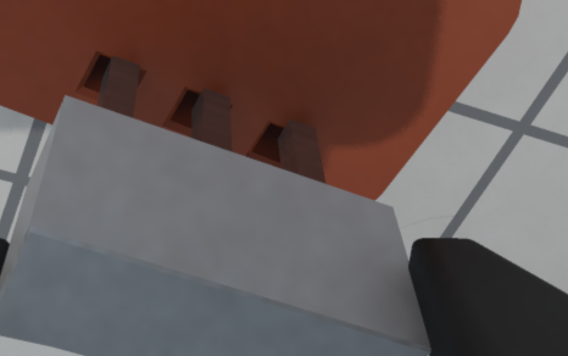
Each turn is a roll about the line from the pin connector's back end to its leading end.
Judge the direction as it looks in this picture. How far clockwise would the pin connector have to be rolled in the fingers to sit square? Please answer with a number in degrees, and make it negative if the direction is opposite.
-24
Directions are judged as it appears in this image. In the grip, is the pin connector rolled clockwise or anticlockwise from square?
Clockwise
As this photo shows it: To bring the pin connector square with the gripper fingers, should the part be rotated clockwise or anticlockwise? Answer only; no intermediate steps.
Anticlockwise
